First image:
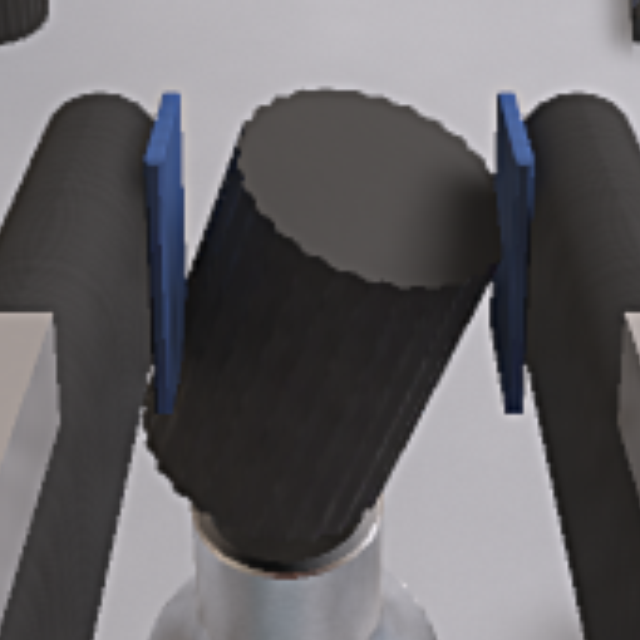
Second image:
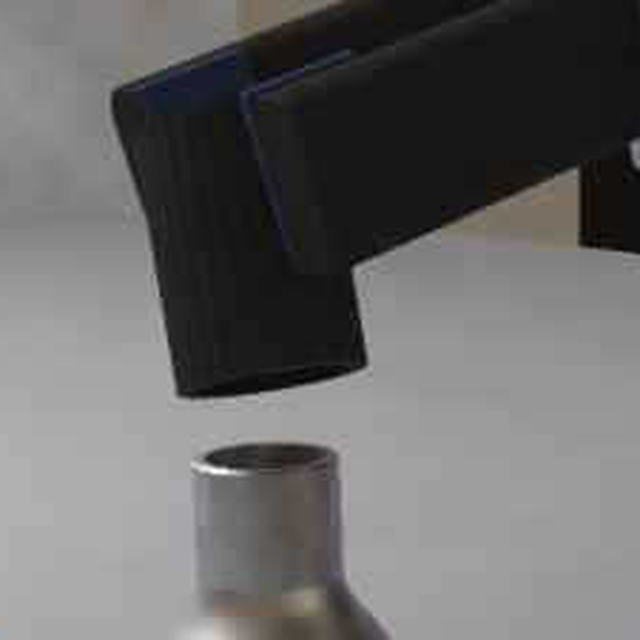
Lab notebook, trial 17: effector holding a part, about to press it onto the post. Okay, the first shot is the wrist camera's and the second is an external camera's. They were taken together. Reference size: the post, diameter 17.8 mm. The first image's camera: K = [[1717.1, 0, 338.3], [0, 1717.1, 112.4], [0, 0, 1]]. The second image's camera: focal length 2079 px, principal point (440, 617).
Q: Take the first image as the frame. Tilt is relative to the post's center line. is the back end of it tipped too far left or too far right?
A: right
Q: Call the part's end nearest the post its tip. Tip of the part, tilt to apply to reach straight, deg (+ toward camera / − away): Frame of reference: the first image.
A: 2.0°
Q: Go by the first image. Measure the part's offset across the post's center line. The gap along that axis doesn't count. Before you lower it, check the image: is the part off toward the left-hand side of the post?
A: Yes
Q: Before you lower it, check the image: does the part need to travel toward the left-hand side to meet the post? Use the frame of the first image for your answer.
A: No
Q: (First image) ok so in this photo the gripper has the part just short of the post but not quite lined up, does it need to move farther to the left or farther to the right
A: farther to the right
